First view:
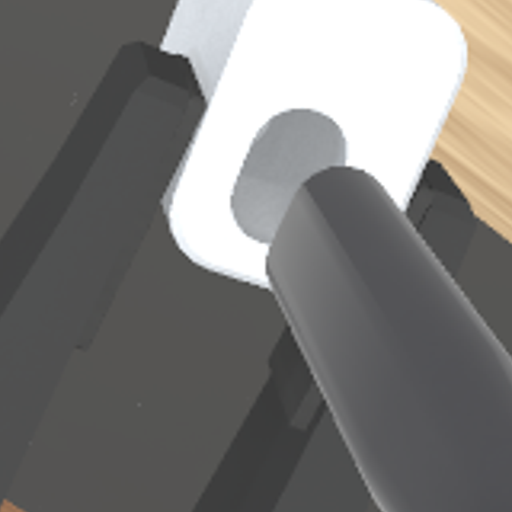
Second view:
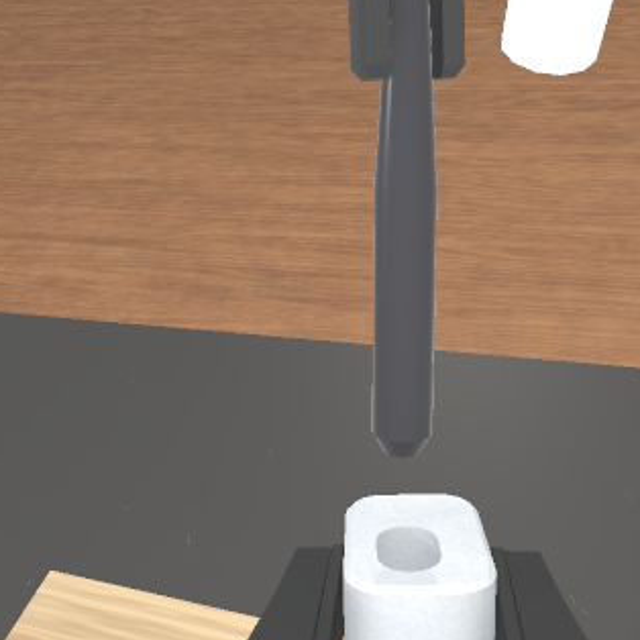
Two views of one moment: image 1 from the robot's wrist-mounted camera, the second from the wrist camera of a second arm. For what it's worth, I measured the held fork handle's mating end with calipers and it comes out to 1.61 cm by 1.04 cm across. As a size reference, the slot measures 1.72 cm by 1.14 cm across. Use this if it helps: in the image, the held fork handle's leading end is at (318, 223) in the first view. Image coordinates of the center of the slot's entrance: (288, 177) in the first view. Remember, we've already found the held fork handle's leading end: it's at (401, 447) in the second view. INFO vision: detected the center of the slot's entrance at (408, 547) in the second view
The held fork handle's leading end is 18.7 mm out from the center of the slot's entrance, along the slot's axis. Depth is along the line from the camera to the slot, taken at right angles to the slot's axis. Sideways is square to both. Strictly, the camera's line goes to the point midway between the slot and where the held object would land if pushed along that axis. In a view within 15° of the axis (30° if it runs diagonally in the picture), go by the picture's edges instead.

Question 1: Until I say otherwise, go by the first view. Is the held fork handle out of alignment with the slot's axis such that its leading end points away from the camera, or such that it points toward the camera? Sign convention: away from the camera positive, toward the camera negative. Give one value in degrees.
-1

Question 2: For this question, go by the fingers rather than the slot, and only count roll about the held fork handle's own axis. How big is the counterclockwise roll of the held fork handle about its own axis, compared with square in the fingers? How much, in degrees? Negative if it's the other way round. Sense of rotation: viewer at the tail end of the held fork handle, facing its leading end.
-22

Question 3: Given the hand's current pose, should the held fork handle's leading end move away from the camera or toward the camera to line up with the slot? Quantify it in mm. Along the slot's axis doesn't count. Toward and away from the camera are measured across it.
Away, 1.6 mm

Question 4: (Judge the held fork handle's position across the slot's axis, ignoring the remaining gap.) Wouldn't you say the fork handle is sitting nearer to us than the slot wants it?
Yes

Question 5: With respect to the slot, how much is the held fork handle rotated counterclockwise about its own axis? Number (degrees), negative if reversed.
-3

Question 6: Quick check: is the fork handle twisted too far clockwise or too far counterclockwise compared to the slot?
clockwise

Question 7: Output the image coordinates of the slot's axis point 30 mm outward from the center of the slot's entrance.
(347, 279)

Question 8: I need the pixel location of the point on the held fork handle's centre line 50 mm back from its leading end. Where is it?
(463, 463)

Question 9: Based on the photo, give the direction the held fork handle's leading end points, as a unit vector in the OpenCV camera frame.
[-0.04, -0.31, 0.95]

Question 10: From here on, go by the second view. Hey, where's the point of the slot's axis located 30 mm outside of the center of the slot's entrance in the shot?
(408, 388)

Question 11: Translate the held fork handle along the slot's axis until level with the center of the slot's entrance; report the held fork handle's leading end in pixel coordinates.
(401, 544)

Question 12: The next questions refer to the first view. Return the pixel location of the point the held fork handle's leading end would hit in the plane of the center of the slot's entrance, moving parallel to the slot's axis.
(284, 165)
